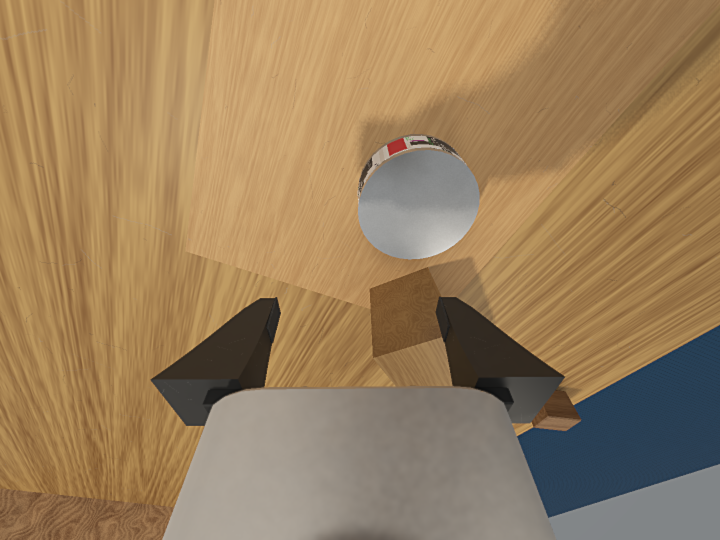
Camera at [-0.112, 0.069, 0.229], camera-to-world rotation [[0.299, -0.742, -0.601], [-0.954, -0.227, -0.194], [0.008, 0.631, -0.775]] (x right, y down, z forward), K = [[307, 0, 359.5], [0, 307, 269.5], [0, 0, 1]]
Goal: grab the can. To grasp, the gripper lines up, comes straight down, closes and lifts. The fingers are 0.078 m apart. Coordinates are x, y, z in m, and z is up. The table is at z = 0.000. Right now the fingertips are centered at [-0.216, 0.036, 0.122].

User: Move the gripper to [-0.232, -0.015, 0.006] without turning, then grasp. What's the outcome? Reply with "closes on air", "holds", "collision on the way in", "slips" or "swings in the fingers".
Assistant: slips
